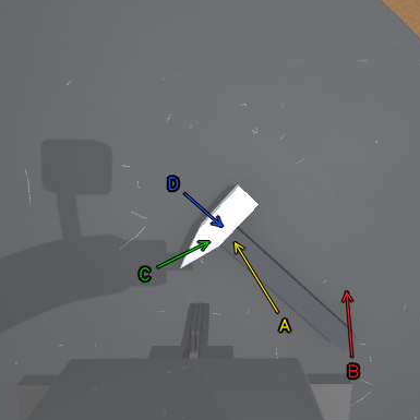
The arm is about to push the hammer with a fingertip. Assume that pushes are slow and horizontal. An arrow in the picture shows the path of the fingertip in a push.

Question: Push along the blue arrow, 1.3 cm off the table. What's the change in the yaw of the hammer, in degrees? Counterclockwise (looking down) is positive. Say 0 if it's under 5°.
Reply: 0
